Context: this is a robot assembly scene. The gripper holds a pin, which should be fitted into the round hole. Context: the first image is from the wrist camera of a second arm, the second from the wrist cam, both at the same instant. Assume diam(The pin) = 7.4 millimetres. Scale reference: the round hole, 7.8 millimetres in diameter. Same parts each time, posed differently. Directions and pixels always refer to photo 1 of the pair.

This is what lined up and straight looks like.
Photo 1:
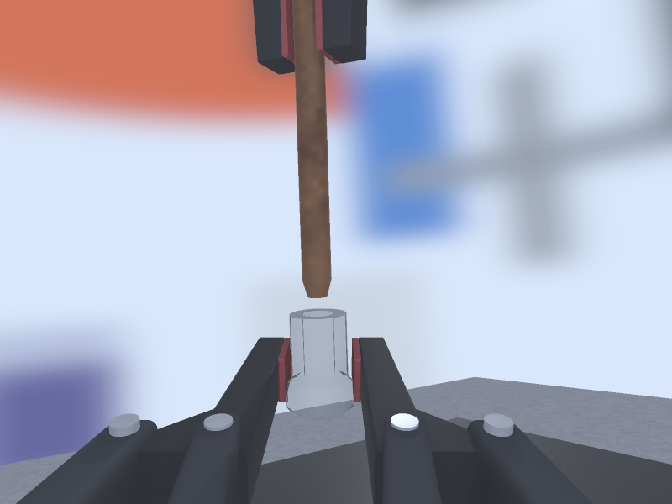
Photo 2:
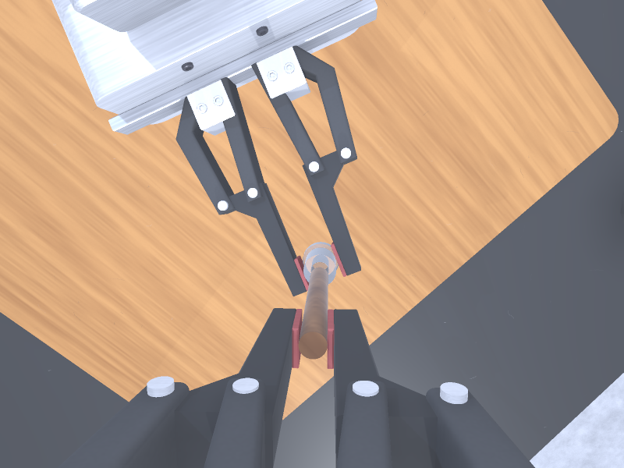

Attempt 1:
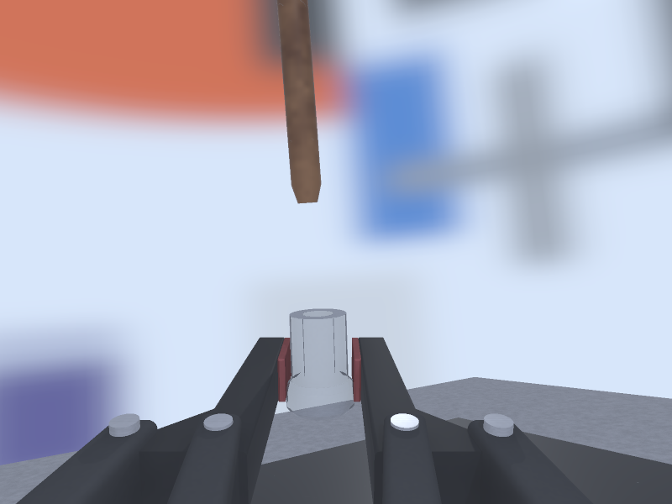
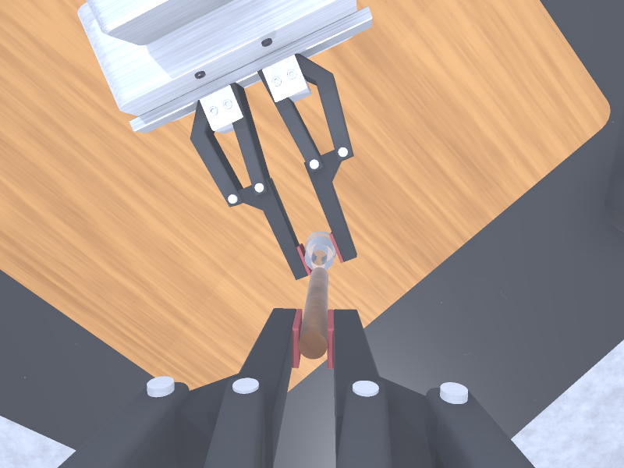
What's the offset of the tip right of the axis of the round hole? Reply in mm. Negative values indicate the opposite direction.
-1.6
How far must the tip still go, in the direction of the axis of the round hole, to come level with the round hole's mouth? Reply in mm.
27.5 mm
